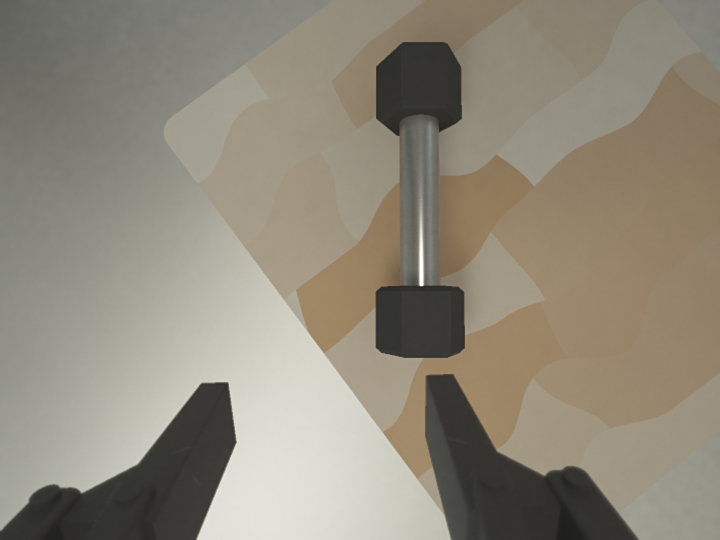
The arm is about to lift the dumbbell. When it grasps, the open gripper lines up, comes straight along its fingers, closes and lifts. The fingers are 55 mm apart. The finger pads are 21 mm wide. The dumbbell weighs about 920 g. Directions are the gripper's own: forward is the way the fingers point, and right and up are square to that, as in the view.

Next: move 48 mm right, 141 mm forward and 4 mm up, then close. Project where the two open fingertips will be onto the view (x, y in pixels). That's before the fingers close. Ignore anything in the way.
(375, 264) and (464, 261)

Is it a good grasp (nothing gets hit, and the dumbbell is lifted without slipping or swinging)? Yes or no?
Yes

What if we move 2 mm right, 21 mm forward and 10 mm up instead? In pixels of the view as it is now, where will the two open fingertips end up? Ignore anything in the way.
(255, 347) and (422, 342)

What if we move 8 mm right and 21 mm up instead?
(251, 344) and (454, 337)
